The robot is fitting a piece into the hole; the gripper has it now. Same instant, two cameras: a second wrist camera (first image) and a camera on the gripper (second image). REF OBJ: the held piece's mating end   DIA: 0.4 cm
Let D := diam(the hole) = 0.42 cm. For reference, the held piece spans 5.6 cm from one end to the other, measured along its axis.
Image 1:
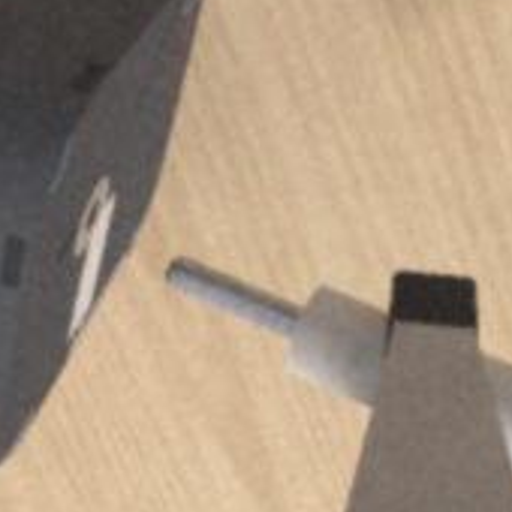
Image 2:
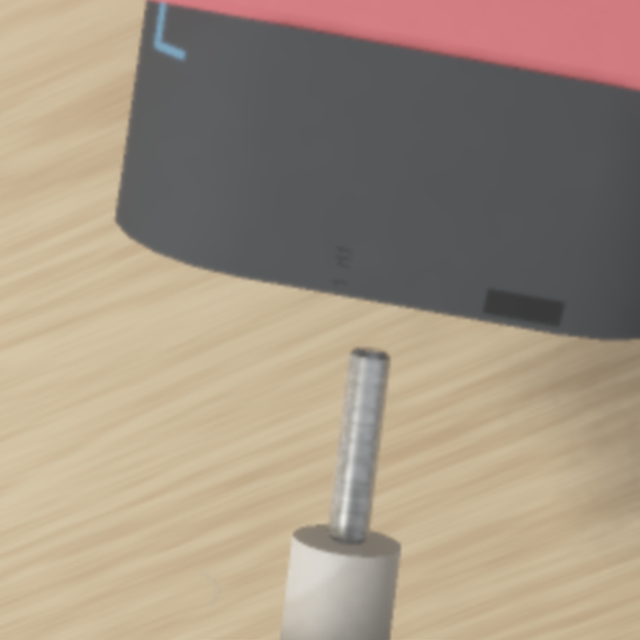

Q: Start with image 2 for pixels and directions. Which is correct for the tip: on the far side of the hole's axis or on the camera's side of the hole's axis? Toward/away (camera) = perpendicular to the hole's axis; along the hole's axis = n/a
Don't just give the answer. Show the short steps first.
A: Image 2: tip at (370, 349), hole at (416, 231)
Image 1: tip at (171, 269), hole at (92, 215)
Let g be the gap along the axis, d the offset away from image 2's camera, and s the offset to the right in image 2
s ≈ -2.0 mm
In image 2 it looks 11.6 mm out along the axis: 0.96 g - 0.28 d = 11.6
In image 1 it looks 3.3 mm across the axis (down is positive): -0.65 d - 0.76 s = 3.3
Solving: g = 11.3 mm, d = -2.7 mm
Answer: camera's side
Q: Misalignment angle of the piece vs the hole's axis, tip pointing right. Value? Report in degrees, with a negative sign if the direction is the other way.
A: -4
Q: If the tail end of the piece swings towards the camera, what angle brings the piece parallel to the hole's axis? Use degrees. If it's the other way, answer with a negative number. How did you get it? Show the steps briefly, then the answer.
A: Tip at (370, 349)
20 mm back along its center line: (344, 561)
If it were straight, that would be at (333, 539)
The difference has a component of 25.9 px towards the camera
At about 5.38 px/mm, that's 25.9 / 5.38 = 4.8 mm
Its tail end leans asin(4.8 / 20) = 14° that way, so its tip points away from the camera
Answer: -14
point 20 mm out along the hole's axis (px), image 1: (251, 262)
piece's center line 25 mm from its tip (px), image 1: (360, 350)
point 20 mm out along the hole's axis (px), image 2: (377, 426)
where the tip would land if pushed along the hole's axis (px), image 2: (393, 235)
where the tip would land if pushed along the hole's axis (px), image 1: (80, 242)
